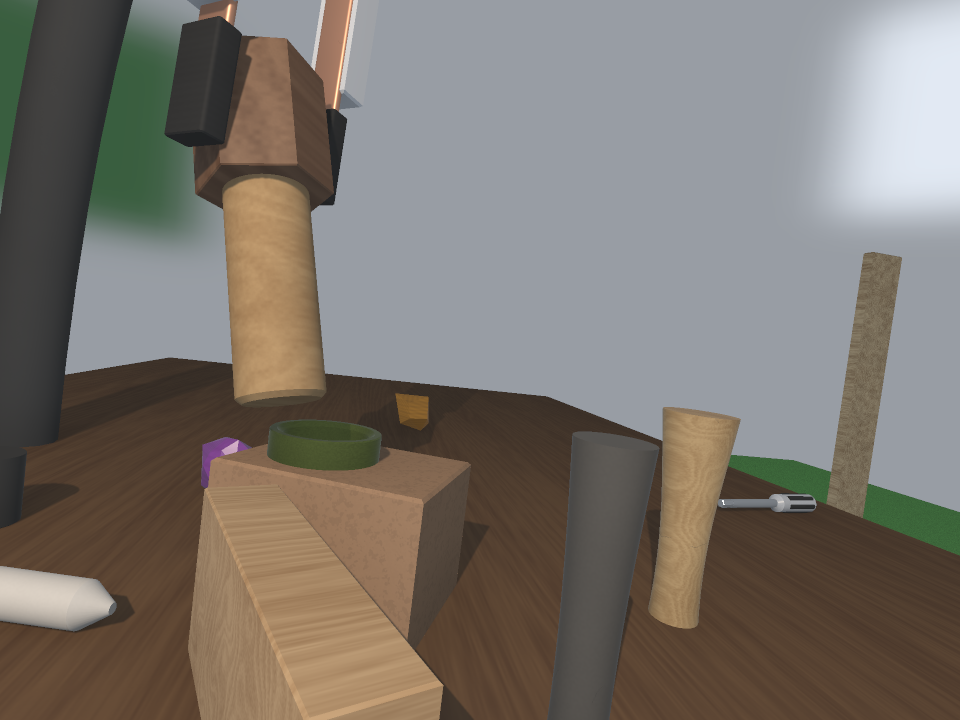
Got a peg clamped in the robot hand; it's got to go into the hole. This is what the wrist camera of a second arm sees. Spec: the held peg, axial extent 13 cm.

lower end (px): (282, 401)
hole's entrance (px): (327, 429)
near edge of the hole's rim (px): (328, 439)
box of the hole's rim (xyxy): [282, 421, 370, 439]
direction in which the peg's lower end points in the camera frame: [0.13, 0.98, -0.16]
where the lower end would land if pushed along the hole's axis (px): (278, 434)
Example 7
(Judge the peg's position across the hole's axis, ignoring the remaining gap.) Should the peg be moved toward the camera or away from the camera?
away from the camera
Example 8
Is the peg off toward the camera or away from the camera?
toward the camera
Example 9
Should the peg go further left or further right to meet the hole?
right
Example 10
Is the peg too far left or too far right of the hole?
left
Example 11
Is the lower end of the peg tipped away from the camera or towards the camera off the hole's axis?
towards
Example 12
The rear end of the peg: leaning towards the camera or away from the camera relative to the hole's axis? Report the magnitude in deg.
15.2 deg away
